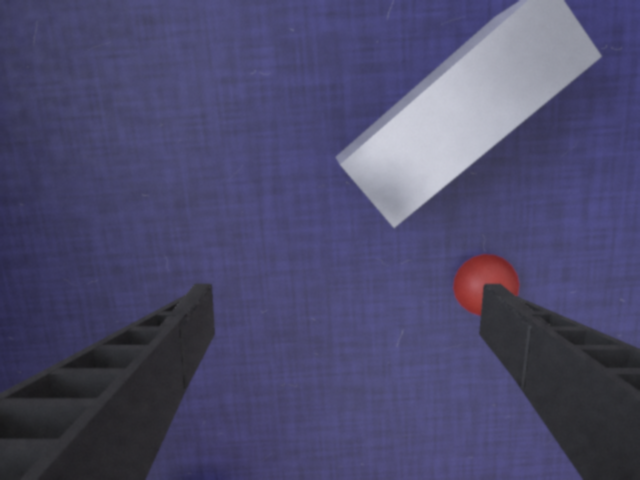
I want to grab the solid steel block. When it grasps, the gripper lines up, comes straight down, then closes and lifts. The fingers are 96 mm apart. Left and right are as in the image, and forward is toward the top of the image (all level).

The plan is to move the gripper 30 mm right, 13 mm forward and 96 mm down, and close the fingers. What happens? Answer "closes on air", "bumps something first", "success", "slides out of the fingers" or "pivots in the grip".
slides out of the fingers

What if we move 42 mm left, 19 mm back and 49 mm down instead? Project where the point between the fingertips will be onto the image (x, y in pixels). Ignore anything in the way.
[251, 307]

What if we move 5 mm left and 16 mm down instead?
[332, 293]
